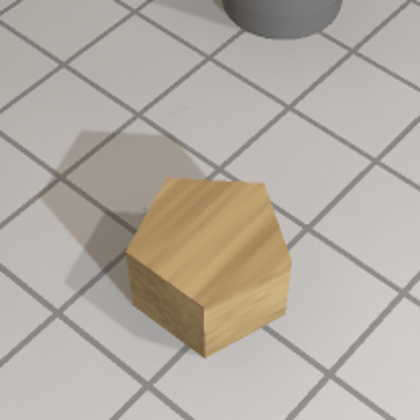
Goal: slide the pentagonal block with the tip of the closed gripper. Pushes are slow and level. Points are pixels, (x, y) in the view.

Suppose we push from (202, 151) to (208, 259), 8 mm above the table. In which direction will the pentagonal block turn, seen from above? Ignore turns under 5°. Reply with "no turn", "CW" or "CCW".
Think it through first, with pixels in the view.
In the view, it goes mostly down.
The center of mass is at (210, 263). Projected to the push's height, it's at (210, 275).
The push's line passes through the center of mass.
Pushing down, through the center of mass, slides it with almost no turn.
Answer: no turn
